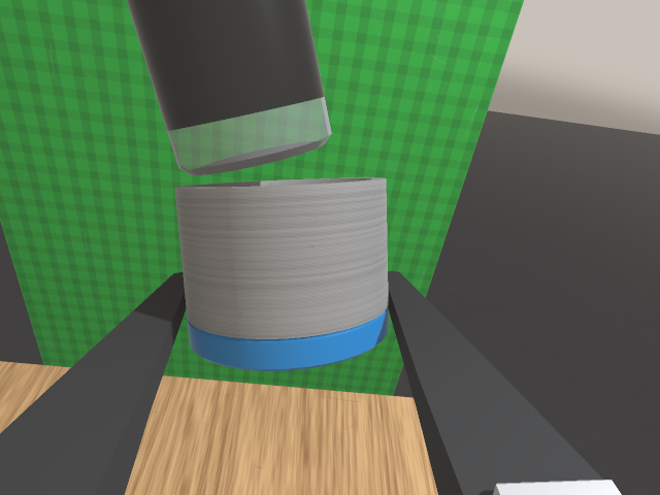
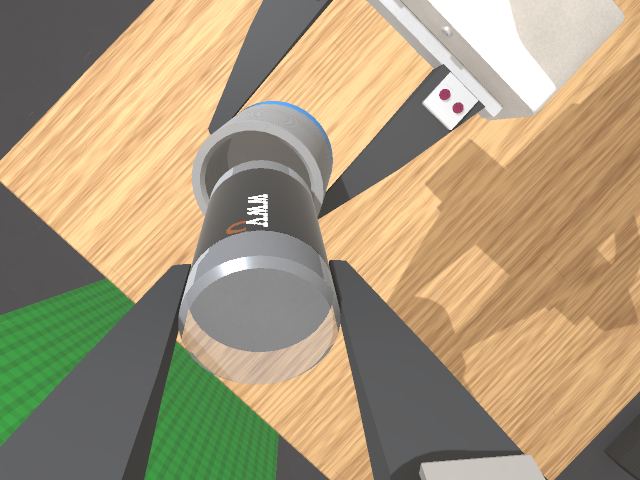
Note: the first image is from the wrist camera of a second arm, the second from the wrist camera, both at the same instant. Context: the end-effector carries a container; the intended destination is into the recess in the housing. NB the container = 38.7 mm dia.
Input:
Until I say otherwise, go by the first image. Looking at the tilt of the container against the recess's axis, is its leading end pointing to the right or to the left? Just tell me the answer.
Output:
Right

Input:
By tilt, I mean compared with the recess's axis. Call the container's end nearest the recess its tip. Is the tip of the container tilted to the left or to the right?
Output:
The tip is tilted to the right.

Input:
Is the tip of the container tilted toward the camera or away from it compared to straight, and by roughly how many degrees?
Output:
Away from the camera, 8°

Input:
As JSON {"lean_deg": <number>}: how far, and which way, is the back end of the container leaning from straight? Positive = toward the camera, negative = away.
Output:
{"lean_deg": 8}

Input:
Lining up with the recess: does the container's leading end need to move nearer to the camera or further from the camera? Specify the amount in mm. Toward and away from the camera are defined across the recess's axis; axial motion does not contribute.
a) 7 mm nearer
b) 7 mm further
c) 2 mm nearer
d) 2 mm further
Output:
c

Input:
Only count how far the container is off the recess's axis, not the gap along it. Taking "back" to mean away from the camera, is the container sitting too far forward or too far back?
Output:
too far back
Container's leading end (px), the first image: (258, 156)
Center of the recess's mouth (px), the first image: (282, 182)
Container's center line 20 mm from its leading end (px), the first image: (237, 74)
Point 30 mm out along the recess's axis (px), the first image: (275, 56)
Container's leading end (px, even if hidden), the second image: (262, 208)
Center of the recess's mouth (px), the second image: (256, 188)
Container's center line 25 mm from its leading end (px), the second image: (261, 238)
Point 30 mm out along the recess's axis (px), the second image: (234, 222)
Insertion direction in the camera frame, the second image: [0.12, -0.46, 0.88]
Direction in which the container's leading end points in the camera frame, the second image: [-0.11, -0.47, 0.88]
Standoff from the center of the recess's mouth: 7 mm
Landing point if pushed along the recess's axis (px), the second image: (266, 201)
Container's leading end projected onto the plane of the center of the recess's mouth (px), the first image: (259, 183)

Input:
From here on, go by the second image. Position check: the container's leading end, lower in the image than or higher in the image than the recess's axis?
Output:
Lower

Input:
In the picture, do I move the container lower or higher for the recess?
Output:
Move it higher in the picture.
